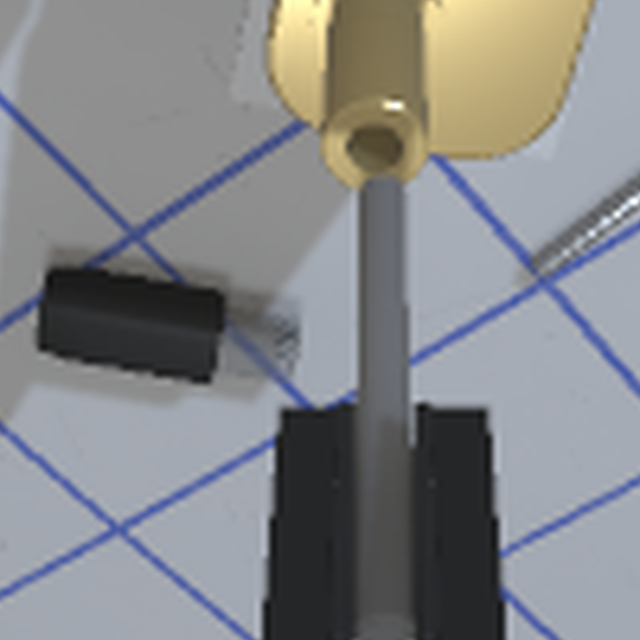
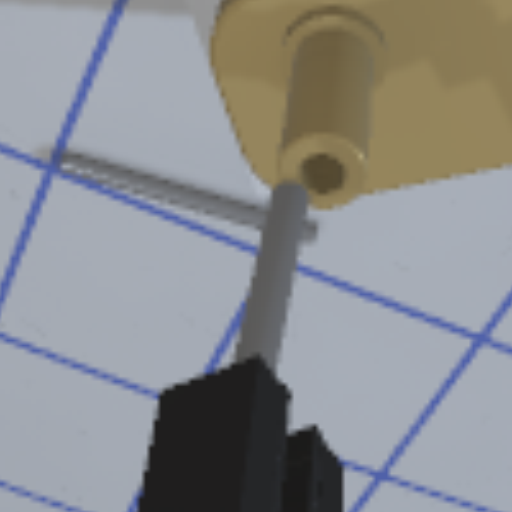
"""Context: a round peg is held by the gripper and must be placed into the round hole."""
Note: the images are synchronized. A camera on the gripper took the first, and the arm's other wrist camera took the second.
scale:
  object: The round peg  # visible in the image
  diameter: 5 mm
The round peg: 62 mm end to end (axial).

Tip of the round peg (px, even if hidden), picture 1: (382, 189)
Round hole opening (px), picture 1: (374, 148)
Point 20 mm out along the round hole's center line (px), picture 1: (373, 254)
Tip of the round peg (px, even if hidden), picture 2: (290, 194)
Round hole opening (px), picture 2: (322, 174)
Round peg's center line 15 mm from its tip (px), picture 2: (275, 268)
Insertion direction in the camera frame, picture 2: [0.00, -0.58, 0.81]
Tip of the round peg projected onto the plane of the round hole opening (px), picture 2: (290, 192)
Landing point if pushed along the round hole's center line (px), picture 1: (382, 187)

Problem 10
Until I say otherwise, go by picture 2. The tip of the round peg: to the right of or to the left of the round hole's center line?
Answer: Left

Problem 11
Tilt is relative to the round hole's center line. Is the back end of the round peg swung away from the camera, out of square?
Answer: Yes

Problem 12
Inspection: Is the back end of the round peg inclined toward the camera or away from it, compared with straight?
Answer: The back end is inclined 2.2° away from the camera.

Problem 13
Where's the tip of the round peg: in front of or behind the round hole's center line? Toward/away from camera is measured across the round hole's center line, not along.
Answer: Behind

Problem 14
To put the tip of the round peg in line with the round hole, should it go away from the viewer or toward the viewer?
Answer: Toward
